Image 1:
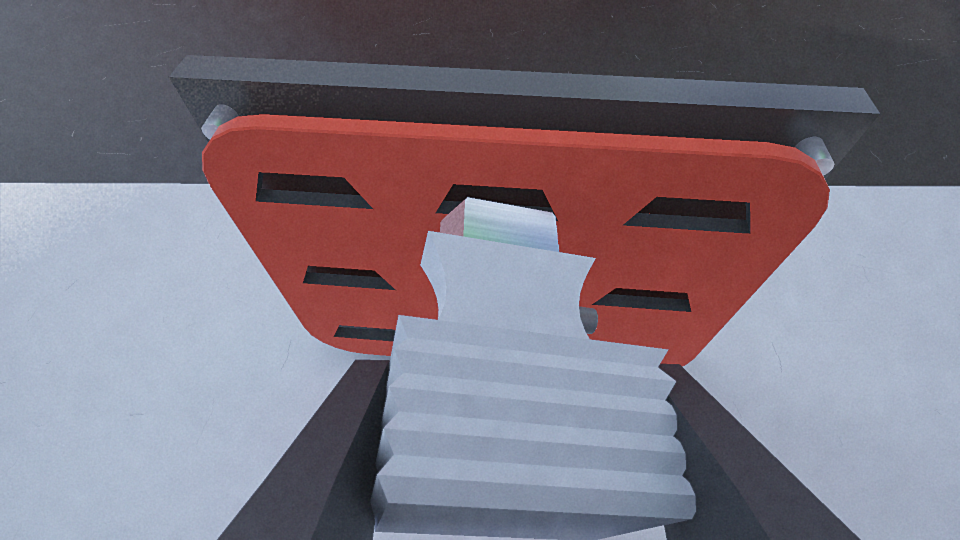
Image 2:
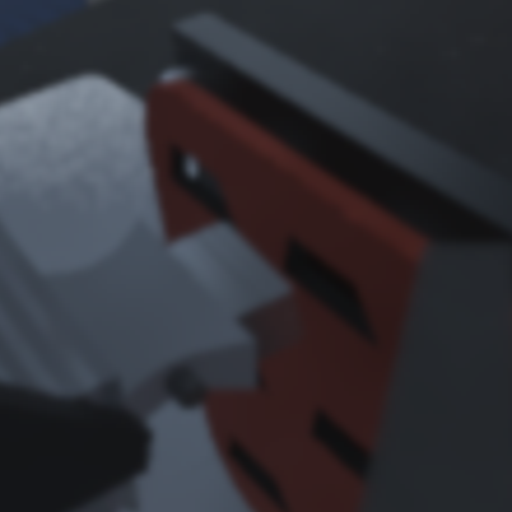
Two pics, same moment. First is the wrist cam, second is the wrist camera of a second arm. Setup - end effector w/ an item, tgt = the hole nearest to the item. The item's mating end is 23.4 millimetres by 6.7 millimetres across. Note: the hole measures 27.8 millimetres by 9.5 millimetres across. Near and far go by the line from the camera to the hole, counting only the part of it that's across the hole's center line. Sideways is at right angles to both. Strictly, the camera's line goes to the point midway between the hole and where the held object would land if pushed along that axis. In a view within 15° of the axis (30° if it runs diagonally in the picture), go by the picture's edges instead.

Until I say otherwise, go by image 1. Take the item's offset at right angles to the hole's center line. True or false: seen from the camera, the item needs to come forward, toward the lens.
False

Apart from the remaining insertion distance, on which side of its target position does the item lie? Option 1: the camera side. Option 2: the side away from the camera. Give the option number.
1

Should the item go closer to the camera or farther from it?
Farther

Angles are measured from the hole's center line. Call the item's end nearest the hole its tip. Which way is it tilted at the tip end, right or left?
left

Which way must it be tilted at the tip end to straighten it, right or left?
right

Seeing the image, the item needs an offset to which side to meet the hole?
The left

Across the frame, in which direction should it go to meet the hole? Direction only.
left

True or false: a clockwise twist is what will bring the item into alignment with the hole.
False
